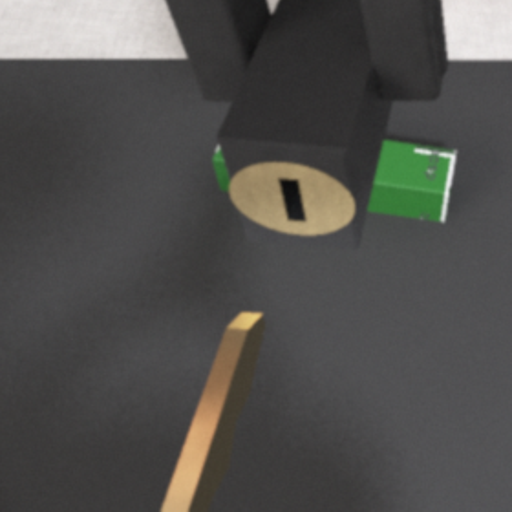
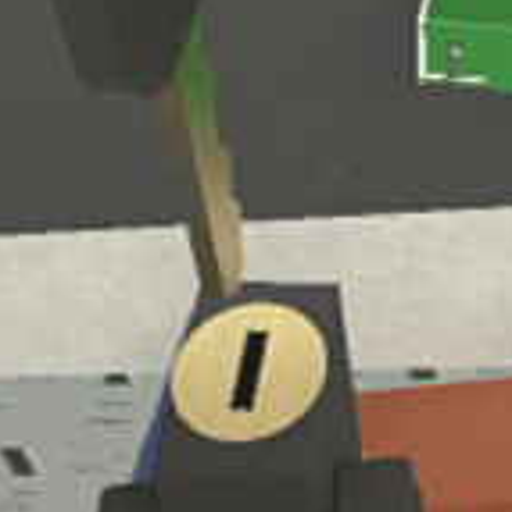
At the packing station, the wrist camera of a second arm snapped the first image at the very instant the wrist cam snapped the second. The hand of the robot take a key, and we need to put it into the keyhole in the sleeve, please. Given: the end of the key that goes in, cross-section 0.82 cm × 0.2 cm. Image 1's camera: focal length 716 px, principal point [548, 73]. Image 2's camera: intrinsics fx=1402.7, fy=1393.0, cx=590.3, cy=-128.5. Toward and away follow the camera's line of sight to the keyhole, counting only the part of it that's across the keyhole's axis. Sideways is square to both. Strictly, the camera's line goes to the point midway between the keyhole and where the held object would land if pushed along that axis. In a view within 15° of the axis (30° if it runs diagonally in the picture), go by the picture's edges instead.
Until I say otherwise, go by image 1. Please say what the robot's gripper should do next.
It's lined up and straight, so slide it straight in.
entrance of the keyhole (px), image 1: [293, 200]
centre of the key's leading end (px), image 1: [253, 319]
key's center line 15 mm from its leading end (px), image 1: [200, 482]
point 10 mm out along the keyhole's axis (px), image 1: [267, 278]
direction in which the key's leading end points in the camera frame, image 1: [0.02, -0.70, 0.72]
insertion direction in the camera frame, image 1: [0.01, -0.70, 0.71]
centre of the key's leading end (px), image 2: [229, 277]
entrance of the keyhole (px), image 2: [249, 369]
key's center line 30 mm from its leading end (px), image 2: [177, 38]
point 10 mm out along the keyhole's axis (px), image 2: [236, 308]
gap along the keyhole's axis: 15 mm
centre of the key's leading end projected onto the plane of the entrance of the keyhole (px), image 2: [250, 370]
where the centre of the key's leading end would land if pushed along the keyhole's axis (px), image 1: [292, 200]
